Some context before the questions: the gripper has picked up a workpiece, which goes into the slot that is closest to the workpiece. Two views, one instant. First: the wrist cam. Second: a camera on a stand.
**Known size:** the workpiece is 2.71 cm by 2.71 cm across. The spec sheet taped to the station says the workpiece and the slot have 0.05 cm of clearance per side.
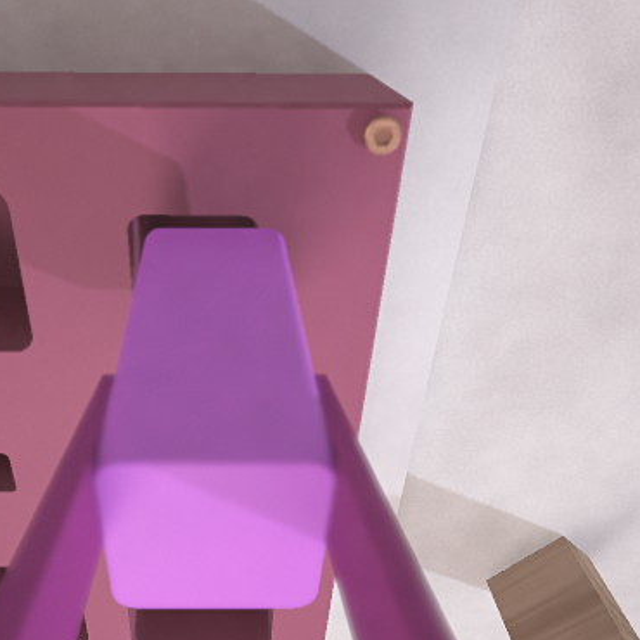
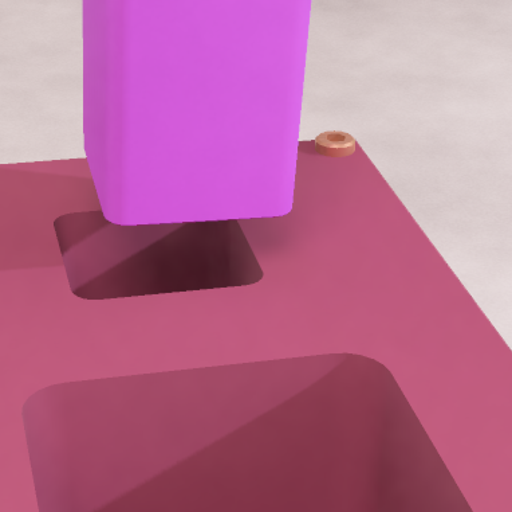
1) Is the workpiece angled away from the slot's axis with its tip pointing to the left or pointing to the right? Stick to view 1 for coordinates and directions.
left
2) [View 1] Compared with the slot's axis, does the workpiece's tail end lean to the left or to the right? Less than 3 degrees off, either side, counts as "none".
none
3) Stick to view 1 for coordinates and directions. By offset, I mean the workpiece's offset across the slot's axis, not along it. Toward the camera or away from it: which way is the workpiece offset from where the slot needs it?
Toward
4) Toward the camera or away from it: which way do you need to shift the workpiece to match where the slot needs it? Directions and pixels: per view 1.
Away
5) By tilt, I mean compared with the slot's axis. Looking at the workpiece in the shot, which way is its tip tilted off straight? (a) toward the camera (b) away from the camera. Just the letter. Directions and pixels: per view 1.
a
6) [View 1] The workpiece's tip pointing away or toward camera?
toward
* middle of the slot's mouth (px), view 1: [194, 278]
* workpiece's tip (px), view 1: [214, 291]
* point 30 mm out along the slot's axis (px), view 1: [184, 343]
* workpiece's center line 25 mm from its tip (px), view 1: [214, 358]
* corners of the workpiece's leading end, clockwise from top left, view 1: [144, 227], [284, 227], [276, 346], [152, 346]
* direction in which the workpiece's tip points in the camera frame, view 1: [0.00, -0.61, 0.79]
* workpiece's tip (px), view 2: [184, 176]
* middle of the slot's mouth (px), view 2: [155, 247]
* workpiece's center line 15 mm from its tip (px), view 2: [188, 81]
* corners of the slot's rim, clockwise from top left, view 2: [50, 214], [226, 199], [268, 283], [73, 302]
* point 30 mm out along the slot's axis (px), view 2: [151, 52]
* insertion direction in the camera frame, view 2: [-0.02, 0.83, 0.56]
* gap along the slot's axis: 10.3 mm
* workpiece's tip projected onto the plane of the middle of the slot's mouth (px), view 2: [185, 239]
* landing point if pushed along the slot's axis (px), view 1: [215, 271]
